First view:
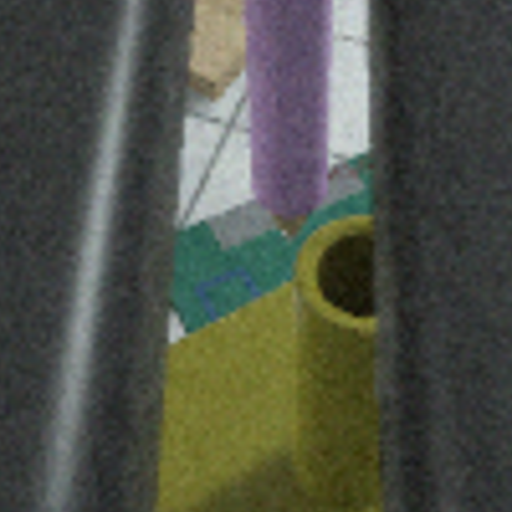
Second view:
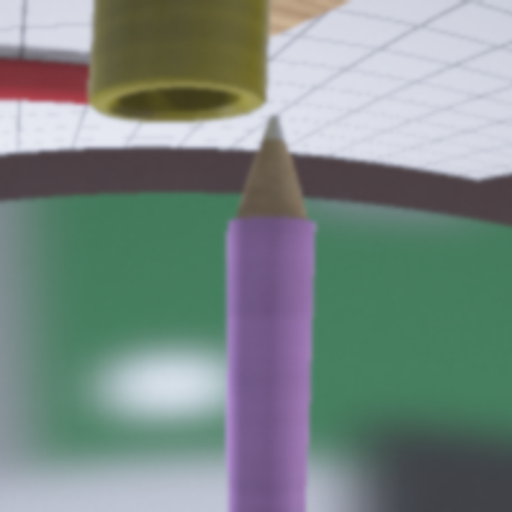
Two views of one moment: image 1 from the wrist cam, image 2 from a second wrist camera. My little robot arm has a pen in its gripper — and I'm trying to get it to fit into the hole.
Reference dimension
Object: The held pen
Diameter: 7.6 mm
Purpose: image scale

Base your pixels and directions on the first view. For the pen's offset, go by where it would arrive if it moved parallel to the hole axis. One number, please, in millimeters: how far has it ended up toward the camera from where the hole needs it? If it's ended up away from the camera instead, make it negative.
-3.7 mm

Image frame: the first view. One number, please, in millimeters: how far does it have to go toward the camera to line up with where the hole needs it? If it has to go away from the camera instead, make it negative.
+3.7 mm

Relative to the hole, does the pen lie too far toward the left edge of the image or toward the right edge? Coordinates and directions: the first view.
It lies too far toward the left edge.

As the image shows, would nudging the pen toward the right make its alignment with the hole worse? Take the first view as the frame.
No
